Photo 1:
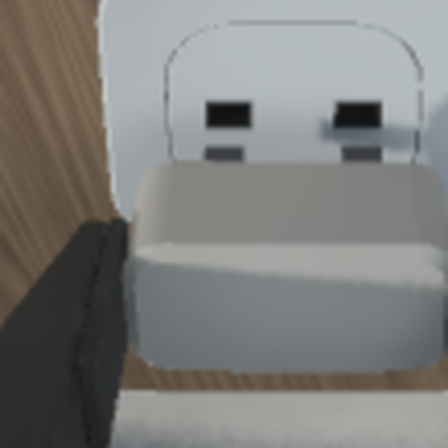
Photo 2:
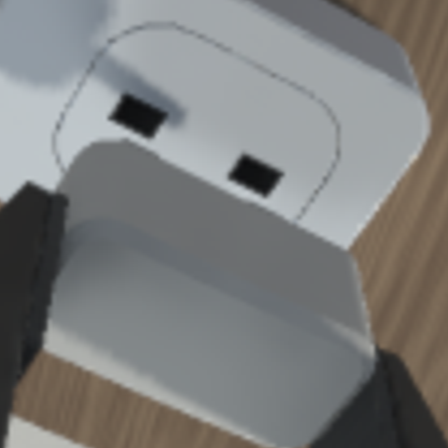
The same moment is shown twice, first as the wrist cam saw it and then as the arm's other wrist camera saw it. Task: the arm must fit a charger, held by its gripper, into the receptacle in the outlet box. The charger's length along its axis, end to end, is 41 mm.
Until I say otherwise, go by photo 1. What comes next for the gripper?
It's lined up and straight, so push it straight in.
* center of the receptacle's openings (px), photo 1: [293, 115]
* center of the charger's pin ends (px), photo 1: [293, 154]
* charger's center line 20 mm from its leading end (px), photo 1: [292, 226]
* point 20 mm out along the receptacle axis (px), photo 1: [292, 179]
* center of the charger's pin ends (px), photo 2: [197, 186]
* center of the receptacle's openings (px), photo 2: [197, 146]
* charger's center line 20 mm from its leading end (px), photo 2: [198, 257]
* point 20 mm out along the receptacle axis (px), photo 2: [197, 210]
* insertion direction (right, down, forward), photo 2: [-0.01, -0.37, 0.93]
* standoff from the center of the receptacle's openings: 12.7 mm
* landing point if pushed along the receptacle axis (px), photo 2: [197, 146]
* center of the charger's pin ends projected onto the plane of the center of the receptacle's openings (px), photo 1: [293, 115]
